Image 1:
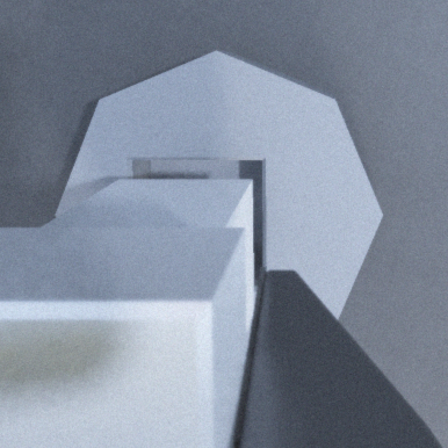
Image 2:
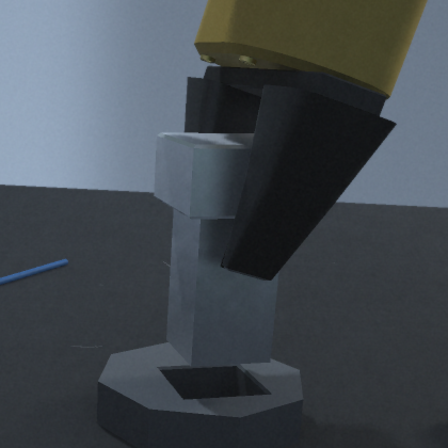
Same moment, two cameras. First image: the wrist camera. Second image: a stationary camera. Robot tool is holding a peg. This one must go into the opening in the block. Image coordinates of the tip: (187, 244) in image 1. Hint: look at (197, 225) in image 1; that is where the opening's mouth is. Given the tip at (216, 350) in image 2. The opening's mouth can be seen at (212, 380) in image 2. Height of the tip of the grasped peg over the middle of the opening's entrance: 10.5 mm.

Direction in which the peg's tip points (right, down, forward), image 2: [-0.03, 0.95, 0.31]
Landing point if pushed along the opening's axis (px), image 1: (198, 228)
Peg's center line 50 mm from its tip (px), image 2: (227, 202)
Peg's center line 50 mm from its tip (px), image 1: (83, 388)
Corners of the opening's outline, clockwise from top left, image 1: (130, 161), (261, 161), (262, 287), (134, 287)
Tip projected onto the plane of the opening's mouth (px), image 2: (214, 379)
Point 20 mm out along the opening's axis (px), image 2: (216, 323)

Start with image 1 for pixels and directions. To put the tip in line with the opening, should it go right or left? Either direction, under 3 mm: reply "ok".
ok
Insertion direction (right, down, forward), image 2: [-0.03, 0.95, 0.31]

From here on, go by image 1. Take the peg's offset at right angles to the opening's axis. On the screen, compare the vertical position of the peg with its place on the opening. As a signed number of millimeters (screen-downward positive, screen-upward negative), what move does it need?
-0.8 mm

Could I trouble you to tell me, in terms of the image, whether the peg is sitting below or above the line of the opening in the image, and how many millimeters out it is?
Below, 0.8 mm
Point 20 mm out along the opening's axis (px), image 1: (174, 257)

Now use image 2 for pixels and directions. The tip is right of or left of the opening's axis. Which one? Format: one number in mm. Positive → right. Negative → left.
0.7
